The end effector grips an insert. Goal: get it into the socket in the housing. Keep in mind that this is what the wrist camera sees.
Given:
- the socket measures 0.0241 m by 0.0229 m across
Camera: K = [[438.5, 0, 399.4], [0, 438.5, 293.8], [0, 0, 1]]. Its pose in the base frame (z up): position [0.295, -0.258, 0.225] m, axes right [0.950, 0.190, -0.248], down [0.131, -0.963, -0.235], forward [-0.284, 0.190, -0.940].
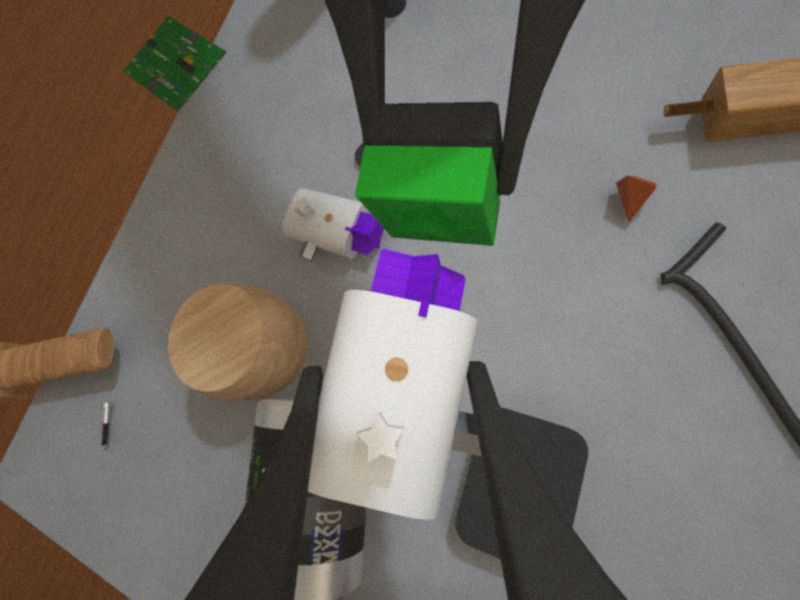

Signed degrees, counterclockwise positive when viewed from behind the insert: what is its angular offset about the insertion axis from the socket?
-17
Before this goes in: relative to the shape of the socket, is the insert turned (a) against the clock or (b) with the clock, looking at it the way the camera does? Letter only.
b
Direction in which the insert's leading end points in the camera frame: [0.22, -0.95, 0.24]
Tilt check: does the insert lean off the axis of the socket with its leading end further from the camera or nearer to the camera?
Further
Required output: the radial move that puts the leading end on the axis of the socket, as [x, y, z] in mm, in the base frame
[1.3, 0.0, 2.6]
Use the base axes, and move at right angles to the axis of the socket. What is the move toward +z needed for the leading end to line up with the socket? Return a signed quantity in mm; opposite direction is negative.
2.6
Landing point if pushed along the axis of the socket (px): (426, 227)
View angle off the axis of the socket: 70°
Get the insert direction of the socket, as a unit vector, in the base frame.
[-0.01, 1.00, 0.02]
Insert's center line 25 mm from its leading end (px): (397, 368)
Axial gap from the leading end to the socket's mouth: 9.7 mm
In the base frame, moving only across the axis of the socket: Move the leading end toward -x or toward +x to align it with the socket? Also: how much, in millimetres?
1.3 mm +x
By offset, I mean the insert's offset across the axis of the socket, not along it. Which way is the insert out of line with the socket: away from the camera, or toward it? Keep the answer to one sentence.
It is out of line away from the camera.
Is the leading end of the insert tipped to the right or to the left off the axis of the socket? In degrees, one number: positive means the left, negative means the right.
-2
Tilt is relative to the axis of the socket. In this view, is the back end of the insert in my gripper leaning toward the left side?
Yes
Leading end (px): (419, 265)
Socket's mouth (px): (429, 223)
